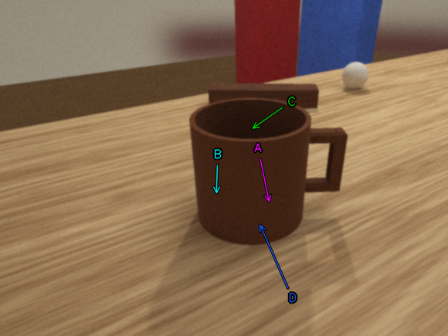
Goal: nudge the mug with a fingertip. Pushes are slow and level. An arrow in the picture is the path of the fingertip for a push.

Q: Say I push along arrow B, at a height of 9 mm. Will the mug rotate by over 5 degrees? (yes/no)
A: yes
